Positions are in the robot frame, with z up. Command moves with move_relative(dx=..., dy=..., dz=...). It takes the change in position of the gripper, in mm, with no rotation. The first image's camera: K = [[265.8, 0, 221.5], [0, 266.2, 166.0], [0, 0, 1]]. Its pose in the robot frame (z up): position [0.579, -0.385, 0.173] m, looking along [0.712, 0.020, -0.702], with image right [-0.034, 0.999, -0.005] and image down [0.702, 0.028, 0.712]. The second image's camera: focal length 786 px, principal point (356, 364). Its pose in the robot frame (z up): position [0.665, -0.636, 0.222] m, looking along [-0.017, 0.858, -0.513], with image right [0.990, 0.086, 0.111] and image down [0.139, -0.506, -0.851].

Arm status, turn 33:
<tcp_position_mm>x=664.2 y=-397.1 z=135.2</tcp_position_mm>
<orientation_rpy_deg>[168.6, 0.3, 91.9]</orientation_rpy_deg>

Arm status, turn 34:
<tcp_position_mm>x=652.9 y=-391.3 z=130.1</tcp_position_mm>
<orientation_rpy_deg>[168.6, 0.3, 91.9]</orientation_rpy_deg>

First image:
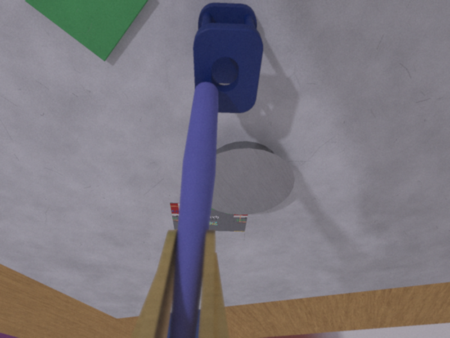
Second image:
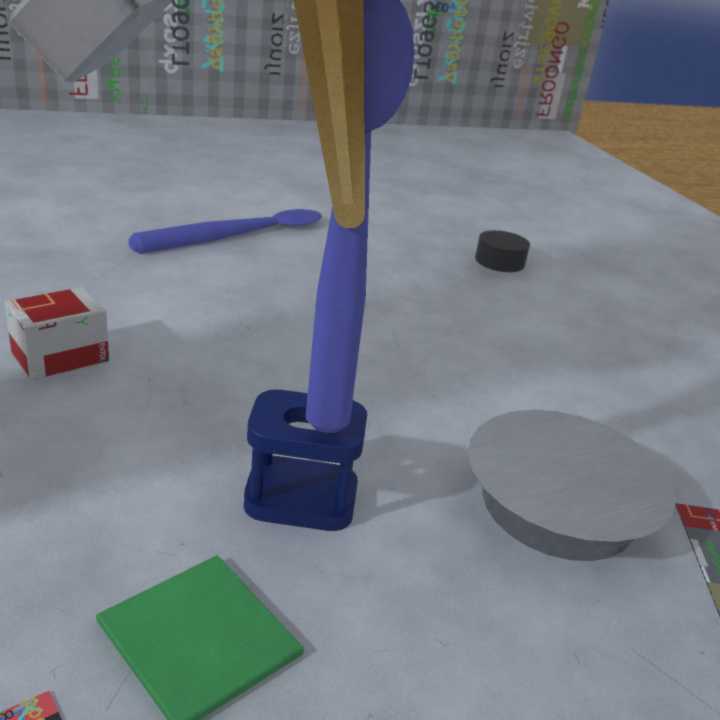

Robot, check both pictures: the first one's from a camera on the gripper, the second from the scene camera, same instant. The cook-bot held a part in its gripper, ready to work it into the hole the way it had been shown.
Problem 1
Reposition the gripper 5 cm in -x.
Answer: move_relative(dx=-50.0, dy=0.0, dz=0.0)

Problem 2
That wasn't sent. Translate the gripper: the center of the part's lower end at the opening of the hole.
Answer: move_relative(dx=-8.6, dy=9.3, dz=-3.8)

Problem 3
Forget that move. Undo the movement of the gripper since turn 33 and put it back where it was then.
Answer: move_relative(dx=11.3, dy=-5.8, dz=5.1)
